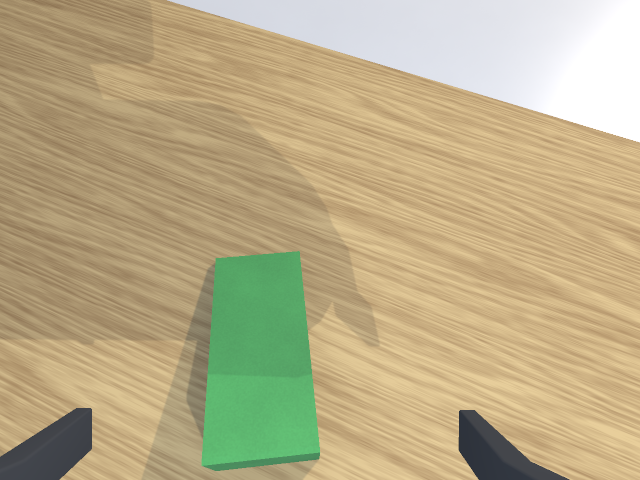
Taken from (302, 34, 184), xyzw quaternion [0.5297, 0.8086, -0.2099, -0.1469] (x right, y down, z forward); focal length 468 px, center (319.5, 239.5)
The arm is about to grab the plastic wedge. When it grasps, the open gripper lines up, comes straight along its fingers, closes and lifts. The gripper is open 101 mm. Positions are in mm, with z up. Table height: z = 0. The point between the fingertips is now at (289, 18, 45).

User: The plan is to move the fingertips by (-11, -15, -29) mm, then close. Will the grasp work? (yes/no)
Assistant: yes

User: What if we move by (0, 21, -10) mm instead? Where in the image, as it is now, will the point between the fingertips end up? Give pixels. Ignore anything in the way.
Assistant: (345, 466)

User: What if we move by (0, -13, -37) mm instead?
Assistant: (249, 429)
